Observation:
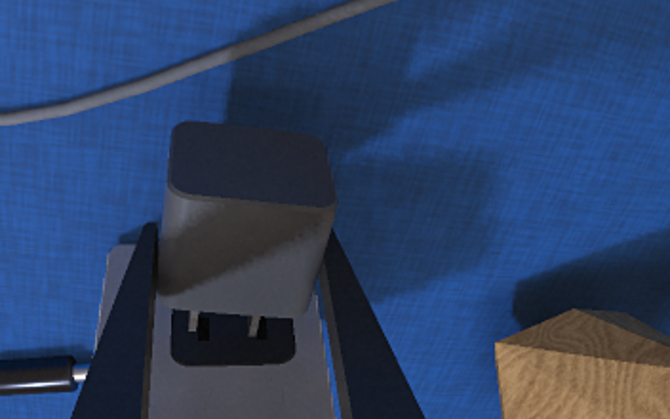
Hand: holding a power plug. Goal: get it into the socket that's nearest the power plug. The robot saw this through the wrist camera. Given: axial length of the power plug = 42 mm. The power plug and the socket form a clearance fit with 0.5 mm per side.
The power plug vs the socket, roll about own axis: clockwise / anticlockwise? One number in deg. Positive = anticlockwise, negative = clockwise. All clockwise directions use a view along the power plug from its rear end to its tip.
0
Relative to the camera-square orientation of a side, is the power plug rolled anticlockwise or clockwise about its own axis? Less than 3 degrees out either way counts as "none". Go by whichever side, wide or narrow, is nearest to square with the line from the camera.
Anticlockwise
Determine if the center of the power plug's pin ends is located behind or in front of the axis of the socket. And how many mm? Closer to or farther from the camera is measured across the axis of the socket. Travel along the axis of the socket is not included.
In front, 3.2 mm
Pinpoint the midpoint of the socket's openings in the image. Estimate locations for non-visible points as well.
[232, 328]
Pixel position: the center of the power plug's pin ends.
[221, 324]
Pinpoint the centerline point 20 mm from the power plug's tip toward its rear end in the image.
[234, 254]
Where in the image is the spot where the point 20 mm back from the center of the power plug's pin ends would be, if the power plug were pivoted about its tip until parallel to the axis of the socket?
[220, 254]
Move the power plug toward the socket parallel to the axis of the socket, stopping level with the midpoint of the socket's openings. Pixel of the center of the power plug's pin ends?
[222, 339]
